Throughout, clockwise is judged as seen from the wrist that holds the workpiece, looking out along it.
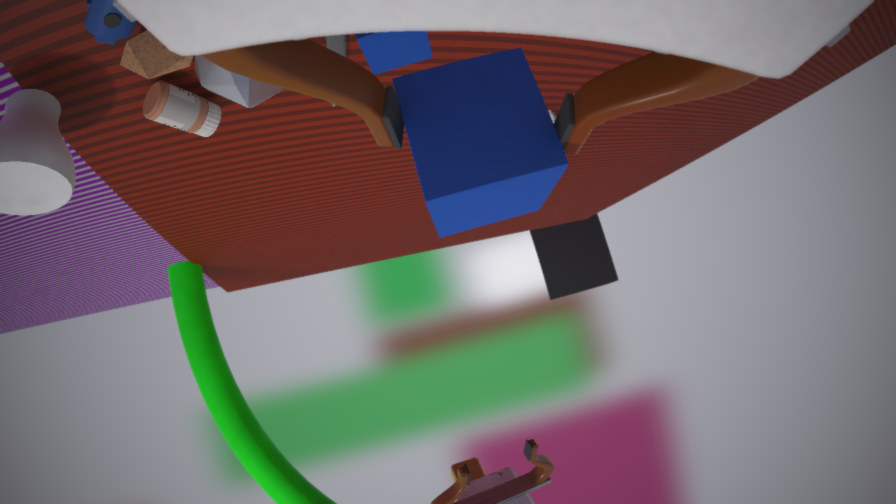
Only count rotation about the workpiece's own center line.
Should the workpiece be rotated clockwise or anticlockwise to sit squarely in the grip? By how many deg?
19° clockwise
